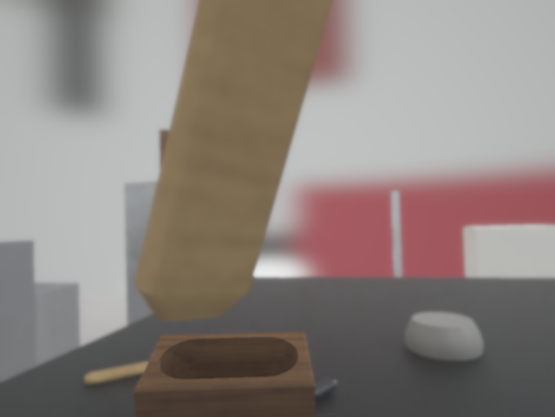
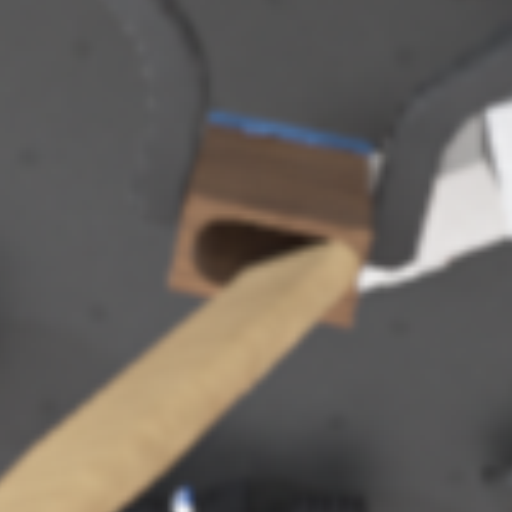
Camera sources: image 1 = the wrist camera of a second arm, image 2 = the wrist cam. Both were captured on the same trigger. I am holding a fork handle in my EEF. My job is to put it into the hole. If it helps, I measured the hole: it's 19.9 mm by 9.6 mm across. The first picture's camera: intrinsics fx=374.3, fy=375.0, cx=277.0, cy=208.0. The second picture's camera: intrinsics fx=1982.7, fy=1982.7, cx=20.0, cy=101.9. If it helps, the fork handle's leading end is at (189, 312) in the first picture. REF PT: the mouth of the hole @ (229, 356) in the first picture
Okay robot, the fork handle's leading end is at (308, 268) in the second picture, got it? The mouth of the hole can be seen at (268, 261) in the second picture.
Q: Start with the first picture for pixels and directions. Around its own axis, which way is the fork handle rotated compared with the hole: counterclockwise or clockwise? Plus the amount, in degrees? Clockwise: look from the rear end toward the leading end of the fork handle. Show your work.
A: Across its leading end, its midline runs from (154, 315) to (220, 310)
Matched to the hole, that would run from (153, 303) to (224, 321)
So it's rolled about 35° counterclockwise
So: 35° counterclockwise
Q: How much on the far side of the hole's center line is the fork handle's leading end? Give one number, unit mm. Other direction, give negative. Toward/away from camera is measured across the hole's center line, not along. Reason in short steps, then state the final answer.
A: The first picture: leading end at (189, 312), hole at (229, 356)
The second picture: leading end at (308, 268), hole at (268, 261)
Let g be the gap along the axis, d the offset away from the first picture's camera, and s the offset to the right in the first picture
s ≈ -5.0 mm
In the first picture it looks 5.8 mm out along the axis: 0.83 g + 0.56 d + 0.03 s = 5.8
In the second picture it looks 0.2 mm out along the axis: 0.32 g + 0.94 d + 0.1 s = 0.2
Solving: g = 8.7 mm, d = -2.2 mm
So: -2.2
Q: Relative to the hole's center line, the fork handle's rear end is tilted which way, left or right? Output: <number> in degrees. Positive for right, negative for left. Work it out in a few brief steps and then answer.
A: Leading end at (189, 312)
30 mm back along its center line: (249, 82)
If it were straight, that would be at (173, 69)
The difference has a component of 75.7 px right
At about 8.78 px/mm, that's 75.7 / 8.78 = 8.6 mm
Its rear end leans asin(8.6 / 30) = 17° that way, so its leading end points left
So: 17
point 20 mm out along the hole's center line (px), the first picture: (223, 222)
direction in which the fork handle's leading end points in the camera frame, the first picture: [-0.27, 0.95, 0.17]
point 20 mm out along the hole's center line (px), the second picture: (261, 316)
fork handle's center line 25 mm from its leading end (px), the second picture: (236, 333)
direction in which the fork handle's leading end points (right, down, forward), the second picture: [0.44, -0.21, 0.87]
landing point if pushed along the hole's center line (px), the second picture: (310, 246)
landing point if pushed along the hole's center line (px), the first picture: (193, 371)
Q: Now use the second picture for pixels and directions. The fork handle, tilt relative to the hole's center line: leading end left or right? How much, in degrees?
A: 17° right
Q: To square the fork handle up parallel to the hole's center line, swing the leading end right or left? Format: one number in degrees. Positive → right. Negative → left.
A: -17
